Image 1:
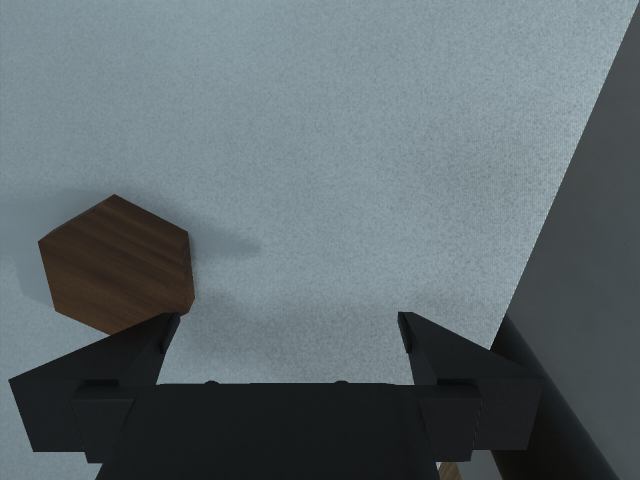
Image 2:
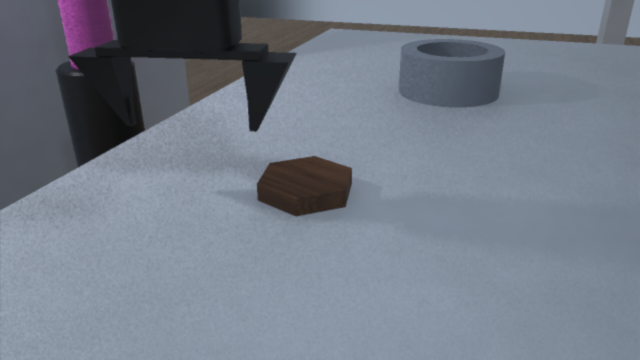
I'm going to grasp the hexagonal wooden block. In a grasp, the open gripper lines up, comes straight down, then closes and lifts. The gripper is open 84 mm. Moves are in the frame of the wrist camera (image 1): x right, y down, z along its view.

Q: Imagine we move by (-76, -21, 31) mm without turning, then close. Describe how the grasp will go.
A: It's held firmly, and lifts cleanly.
